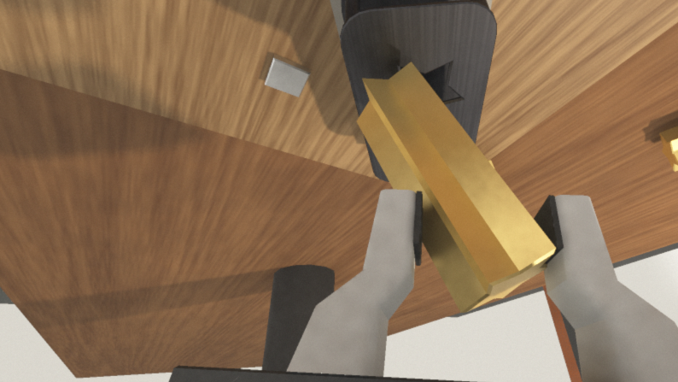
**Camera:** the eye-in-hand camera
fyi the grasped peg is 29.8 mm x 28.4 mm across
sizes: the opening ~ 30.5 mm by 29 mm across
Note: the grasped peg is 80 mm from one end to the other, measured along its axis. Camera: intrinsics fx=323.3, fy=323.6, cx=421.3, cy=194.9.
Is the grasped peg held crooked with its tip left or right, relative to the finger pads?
Left
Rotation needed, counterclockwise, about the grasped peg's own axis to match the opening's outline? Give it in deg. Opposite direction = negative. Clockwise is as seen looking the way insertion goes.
0
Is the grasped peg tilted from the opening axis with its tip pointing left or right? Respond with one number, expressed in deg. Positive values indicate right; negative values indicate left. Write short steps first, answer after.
Tip at (390, 97)
50 mm back along its center line: (456, 197)
If it were straight, that would be at (400, 214)
The difference has a component of 57.8 px right
At about 3.31 px/mm, that's 57.8 / 3.31 = 17.5 mm
Its tail end leans asin(17.5 / 50) = 20° that way, so its tip points left
Answer: -20
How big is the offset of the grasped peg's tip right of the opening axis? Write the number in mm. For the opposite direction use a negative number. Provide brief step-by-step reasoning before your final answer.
Tip at (390, 97), opening at (425, 93)
Gap along the axis ≈ 7.2 mm
Pushed straight in, it lands at (389, 84)
Its miss has a component of 35.0 px left
Scale that way ≈ 2.51 px/mm
Offset = 35.0 / 2.51 = 13.9 mm
Answer: -13.9
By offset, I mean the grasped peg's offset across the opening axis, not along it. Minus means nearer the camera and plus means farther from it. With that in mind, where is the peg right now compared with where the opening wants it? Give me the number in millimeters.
-6.6 mm
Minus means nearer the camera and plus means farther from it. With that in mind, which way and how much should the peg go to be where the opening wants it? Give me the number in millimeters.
+6.6 mm
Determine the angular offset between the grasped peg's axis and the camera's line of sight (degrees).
44
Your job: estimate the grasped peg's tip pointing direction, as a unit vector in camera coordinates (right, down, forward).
[-0.45, -0.75, 0.48]
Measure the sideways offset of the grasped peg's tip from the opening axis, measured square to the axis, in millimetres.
15.4
